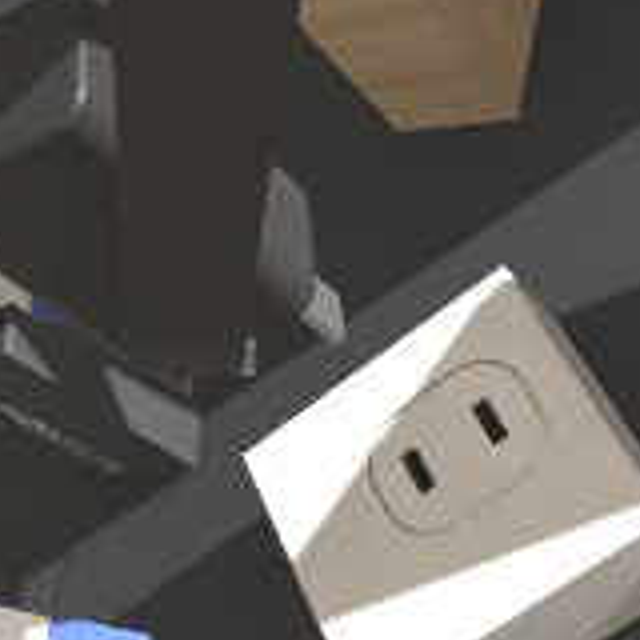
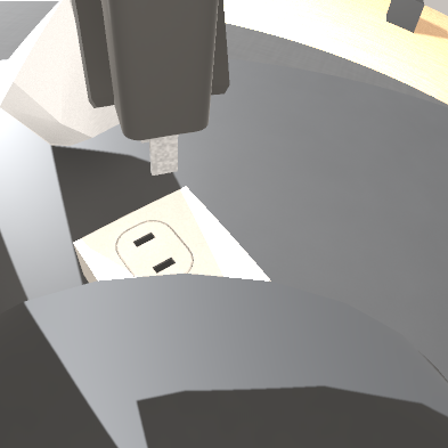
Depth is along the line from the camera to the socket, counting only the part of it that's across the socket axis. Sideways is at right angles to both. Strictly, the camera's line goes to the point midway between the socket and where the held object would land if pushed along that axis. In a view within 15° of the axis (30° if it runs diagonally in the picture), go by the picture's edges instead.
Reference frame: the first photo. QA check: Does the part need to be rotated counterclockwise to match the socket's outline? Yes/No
Yes
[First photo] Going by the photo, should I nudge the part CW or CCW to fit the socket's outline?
Nudge it 19° CCW.
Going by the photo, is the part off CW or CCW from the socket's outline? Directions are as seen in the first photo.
It's off 19° CW.
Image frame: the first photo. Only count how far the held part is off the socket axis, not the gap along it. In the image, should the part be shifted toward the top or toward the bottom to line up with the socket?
Toward the top
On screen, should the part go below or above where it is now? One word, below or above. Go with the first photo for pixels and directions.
above
